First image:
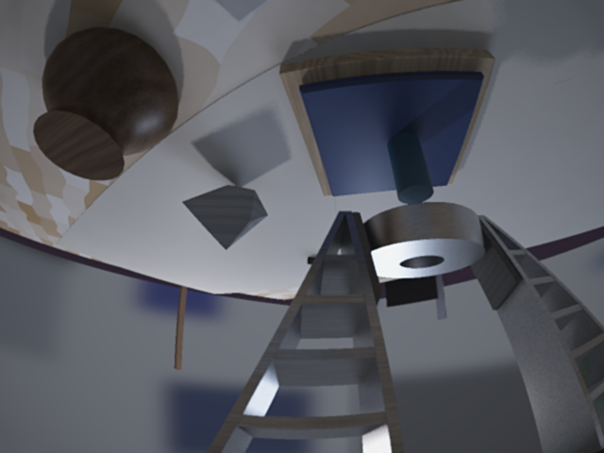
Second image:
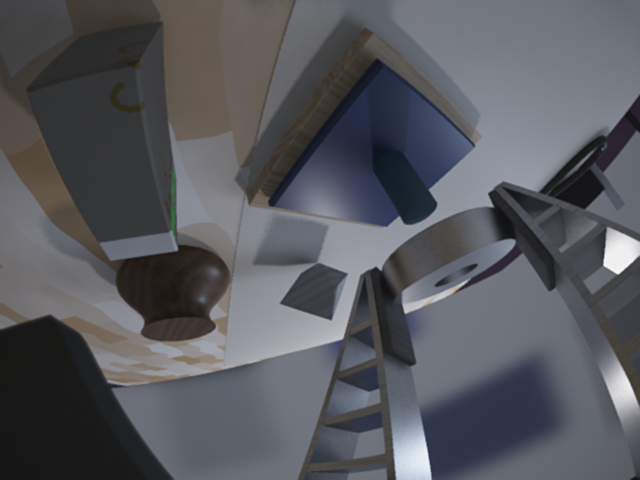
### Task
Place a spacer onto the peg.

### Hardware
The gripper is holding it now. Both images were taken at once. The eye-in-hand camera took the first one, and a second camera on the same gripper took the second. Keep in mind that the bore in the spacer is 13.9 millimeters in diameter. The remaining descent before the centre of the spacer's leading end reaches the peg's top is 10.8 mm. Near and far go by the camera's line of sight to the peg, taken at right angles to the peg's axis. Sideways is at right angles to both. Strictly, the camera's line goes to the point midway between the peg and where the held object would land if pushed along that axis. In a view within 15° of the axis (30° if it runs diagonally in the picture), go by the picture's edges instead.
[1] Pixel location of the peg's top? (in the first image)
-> (415, 195)
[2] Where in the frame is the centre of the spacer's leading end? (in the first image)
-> (418, 231)
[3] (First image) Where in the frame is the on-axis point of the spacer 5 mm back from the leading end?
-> (420, 247)
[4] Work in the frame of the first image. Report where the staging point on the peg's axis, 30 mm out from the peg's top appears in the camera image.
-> (431, 292)
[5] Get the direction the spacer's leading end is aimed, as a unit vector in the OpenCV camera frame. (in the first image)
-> [0.06, -0.91, 0.40]
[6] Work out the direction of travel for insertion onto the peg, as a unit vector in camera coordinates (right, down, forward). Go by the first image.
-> [0.00, -0.91, 0.41]
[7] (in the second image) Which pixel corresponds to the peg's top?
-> (420, 213)
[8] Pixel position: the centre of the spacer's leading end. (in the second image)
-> (442, 245)
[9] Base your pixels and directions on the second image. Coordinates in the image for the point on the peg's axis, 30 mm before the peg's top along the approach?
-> (470, 305)
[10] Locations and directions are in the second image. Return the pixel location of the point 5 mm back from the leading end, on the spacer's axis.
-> (449, 260)
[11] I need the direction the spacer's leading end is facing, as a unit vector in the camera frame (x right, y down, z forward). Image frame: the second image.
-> [-0.27, -0.85, 0.45]
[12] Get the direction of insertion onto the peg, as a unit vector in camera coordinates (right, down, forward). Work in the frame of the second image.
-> [-0.31, -0.82, 0.48]
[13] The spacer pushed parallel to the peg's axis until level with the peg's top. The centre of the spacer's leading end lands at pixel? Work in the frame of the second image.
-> (424, 215)
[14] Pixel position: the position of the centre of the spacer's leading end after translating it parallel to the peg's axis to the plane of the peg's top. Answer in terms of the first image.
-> (412, 200)
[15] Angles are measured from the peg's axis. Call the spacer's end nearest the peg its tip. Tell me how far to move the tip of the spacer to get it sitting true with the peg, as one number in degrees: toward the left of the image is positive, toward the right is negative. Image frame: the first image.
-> 3°
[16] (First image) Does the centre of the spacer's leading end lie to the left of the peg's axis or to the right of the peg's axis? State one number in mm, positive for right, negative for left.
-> -1.3
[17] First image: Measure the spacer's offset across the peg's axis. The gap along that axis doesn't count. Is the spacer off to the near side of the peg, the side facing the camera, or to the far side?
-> far
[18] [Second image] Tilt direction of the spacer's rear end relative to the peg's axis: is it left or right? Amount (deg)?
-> left, 3°
